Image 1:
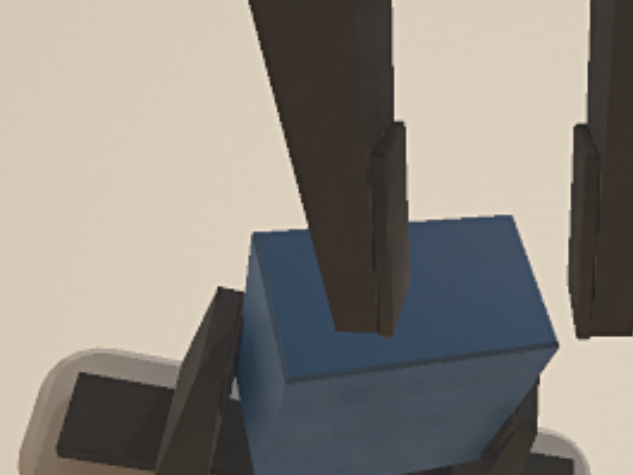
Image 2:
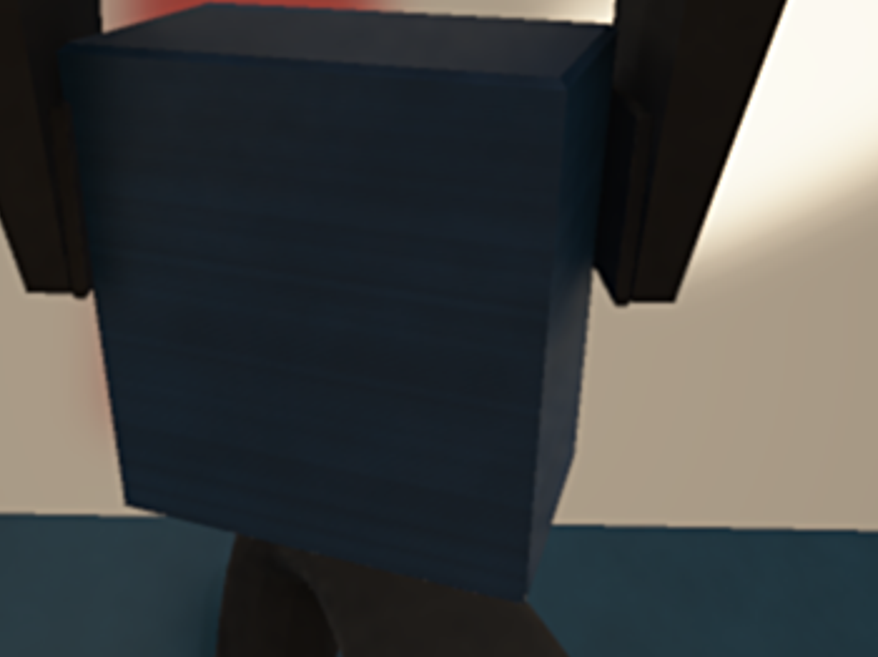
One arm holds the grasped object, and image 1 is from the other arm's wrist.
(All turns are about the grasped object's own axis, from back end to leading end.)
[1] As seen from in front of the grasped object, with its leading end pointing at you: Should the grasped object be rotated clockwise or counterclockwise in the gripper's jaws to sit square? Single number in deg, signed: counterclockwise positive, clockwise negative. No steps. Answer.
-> -20
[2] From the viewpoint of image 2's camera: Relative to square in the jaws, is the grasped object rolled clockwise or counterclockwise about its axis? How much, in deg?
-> Clockwise, 20°
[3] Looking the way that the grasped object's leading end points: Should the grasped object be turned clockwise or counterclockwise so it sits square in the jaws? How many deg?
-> Counterclockwise, 20°
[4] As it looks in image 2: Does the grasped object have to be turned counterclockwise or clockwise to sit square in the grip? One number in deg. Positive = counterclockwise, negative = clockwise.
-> 20
